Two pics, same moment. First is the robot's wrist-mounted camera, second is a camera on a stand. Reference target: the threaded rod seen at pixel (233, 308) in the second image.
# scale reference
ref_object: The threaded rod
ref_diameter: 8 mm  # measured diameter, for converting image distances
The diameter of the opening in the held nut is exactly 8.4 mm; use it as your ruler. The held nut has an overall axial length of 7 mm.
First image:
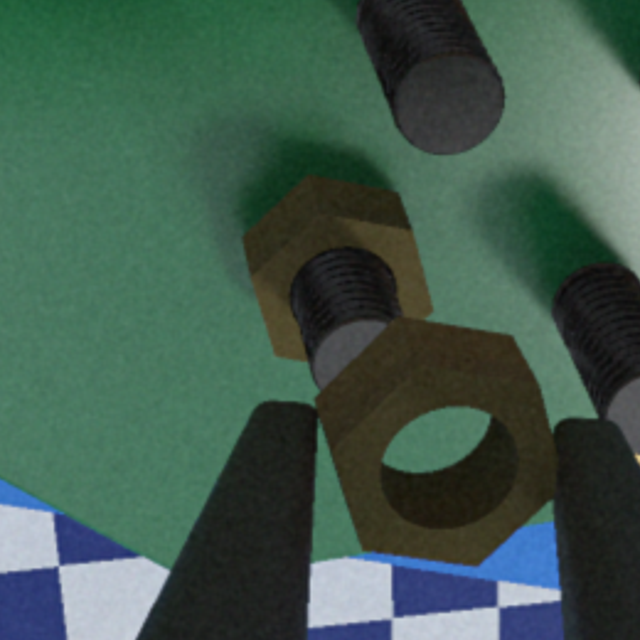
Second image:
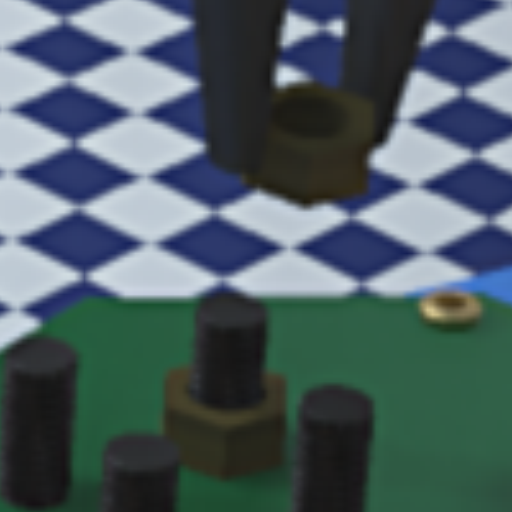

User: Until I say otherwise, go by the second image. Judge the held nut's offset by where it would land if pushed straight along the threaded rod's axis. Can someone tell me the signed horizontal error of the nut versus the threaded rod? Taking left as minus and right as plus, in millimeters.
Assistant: +6 mm

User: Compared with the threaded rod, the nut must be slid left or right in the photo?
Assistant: Left

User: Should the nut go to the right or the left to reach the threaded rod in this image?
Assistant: The left

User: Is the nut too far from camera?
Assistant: No

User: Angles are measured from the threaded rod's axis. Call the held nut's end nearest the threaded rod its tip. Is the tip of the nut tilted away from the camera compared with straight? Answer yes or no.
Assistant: yes

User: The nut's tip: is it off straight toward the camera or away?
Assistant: Away, by 4°.

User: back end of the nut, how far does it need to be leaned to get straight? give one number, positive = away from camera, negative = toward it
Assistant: +4°
